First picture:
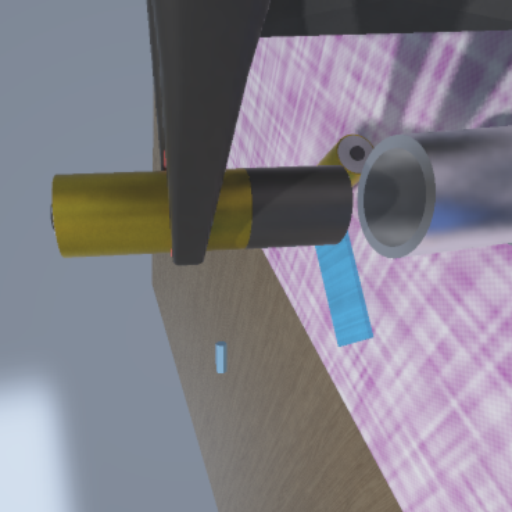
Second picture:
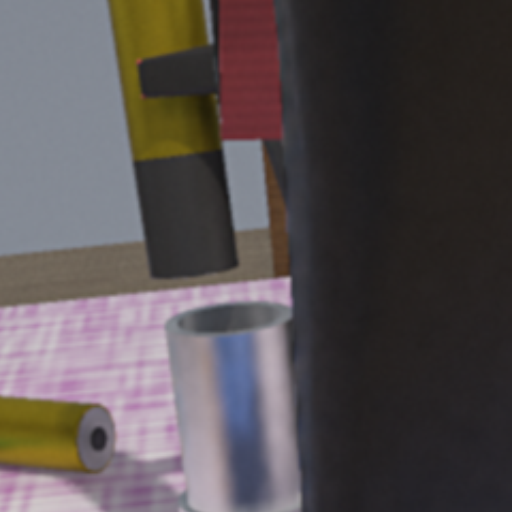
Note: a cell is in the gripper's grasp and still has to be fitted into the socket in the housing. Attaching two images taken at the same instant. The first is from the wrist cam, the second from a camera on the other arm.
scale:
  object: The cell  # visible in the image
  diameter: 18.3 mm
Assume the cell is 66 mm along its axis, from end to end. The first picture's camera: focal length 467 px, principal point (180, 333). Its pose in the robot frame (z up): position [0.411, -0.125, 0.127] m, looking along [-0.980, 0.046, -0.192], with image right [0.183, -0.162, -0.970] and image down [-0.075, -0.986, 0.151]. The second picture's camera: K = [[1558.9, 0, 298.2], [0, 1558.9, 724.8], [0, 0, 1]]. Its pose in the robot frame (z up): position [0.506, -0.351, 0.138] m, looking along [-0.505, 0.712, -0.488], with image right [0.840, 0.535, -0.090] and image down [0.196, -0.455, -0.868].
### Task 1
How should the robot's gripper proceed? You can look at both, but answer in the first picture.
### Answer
Swing the cell's back end 4 degrees down in the image and 7 degrees towards the camera, pivoting on its tip. Shift the cell 0.010 m towards the camera. Then guide it straight in.
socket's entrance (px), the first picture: (391, 198)
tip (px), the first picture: (336, 205)
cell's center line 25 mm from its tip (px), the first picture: (233, 209)
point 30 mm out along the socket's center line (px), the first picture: (265, 212)
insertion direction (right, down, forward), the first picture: [0.97, -0.15, 0.19]
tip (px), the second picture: (194, 273)
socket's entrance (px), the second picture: (229, 318)
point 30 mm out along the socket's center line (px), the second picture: (211, 162)
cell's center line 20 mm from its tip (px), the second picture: (179, 169)
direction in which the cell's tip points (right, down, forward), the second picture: [0.12, 0.92, 0.37]
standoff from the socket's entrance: 0.008 m
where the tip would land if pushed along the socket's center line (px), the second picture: (199, 311)
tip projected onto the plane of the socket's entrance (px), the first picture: (366, 202)

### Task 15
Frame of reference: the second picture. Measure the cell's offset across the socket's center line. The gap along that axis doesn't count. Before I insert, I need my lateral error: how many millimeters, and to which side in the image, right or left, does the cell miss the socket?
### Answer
6 mm, left

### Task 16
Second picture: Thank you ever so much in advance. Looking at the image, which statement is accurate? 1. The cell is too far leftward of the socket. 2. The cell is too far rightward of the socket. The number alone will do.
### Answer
1

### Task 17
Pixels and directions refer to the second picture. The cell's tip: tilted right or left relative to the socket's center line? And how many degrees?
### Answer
1 degree right

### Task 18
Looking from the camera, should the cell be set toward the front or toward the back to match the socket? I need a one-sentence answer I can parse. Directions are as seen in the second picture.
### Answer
It should be set toward the front.

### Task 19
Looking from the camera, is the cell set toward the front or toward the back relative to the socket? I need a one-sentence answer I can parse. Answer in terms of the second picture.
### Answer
It is set toward the back.
